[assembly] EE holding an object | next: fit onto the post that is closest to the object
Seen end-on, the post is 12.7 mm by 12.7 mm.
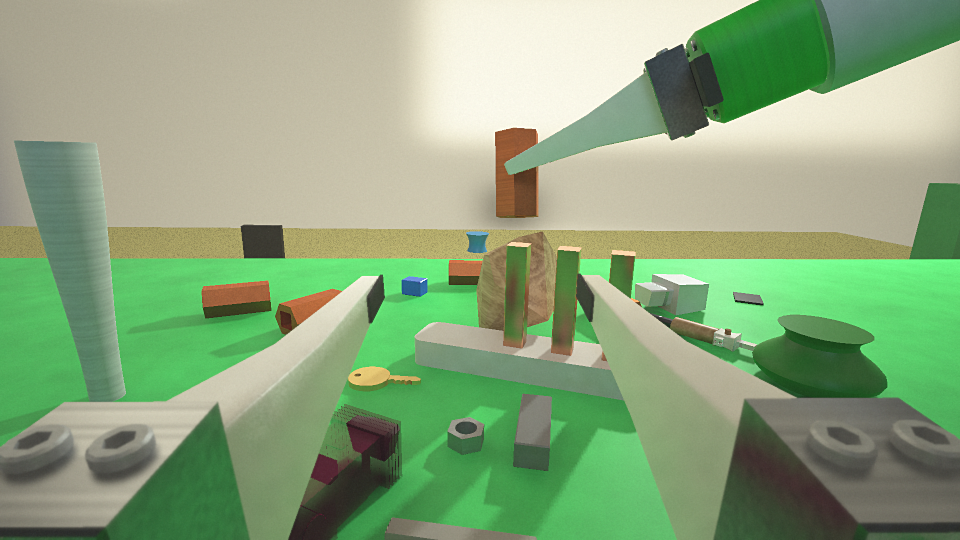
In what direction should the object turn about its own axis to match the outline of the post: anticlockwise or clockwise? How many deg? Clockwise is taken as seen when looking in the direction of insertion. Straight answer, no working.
anticlockwise, 24.5°
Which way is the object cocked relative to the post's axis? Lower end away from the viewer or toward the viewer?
toward
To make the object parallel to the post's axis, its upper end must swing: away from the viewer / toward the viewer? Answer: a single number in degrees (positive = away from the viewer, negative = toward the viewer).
-10.5
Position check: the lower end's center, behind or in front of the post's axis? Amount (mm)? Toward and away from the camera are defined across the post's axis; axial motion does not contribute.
Unclear from this view: probably between 8 mm in front and 6 mm behind. A closer look or another angle would help.
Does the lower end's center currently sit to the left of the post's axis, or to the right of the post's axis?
left
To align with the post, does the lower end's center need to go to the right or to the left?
right
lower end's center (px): (517, 216)
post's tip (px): (519, 244)
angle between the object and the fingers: 71.7°
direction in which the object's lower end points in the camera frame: [0.02, 1.00, 0.06]
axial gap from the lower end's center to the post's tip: 17 mm
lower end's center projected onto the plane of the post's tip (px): (516, 244)
